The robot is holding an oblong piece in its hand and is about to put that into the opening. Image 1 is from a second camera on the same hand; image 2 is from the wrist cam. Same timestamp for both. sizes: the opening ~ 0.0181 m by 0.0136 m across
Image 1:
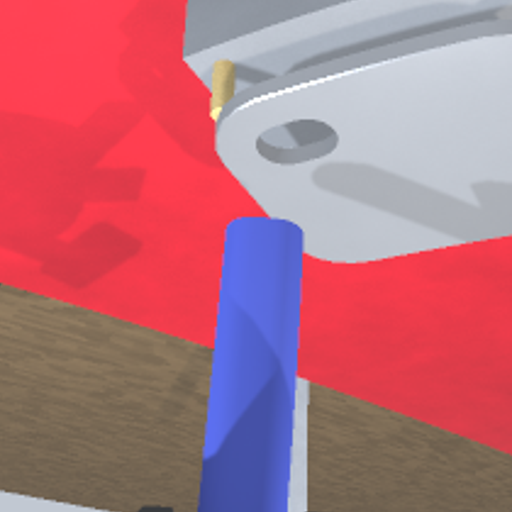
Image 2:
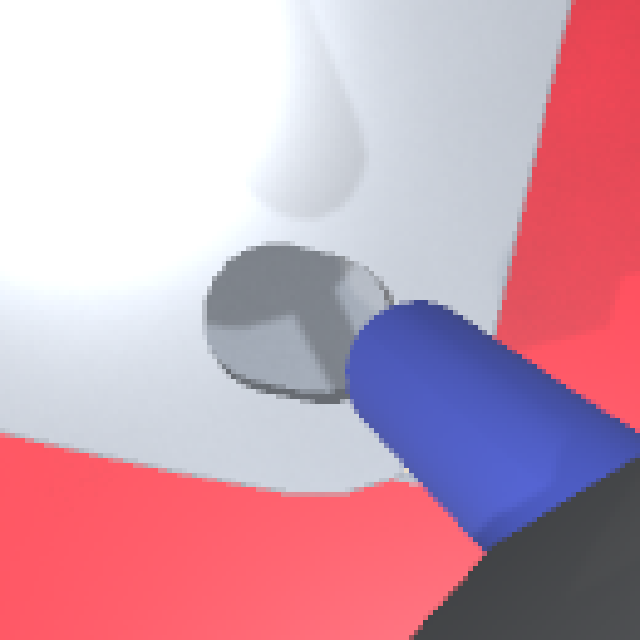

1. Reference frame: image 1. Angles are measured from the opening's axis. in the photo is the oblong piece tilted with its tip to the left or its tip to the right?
right
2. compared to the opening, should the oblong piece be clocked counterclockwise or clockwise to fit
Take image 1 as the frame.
counterclockwise
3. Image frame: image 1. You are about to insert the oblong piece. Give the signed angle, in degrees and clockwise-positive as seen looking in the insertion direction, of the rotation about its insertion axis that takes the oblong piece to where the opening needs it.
-28°
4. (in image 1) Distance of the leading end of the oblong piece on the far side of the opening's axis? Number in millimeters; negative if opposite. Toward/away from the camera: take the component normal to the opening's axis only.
3
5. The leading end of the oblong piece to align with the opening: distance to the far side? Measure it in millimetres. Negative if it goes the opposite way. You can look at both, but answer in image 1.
-3
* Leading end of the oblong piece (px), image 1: x=264, y=233
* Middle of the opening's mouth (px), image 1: x=296, y=142
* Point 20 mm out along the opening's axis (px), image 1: x=298, y=217
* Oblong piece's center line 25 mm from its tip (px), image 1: x=256, y=341
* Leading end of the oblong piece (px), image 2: x=438, y=390
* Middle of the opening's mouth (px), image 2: x=301, y=324
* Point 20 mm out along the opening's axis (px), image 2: x=340, y=367
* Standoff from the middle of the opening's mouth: 22 mm
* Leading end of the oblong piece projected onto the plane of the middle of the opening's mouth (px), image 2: x=382, y=341
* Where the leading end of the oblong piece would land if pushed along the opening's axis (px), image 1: x=265, y=151
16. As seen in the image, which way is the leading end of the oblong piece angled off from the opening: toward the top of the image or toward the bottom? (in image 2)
top
